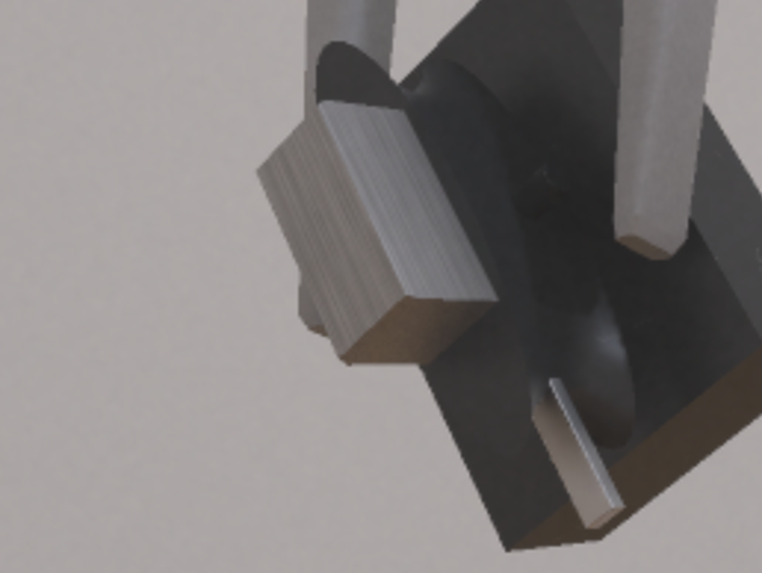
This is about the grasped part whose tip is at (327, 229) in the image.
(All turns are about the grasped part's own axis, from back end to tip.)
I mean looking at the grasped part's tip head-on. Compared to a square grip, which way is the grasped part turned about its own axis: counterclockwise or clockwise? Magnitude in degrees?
23° counterclockwise
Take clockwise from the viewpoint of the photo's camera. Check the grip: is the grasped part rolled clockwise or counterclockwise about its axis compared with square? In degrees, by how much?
23° counterclockwise
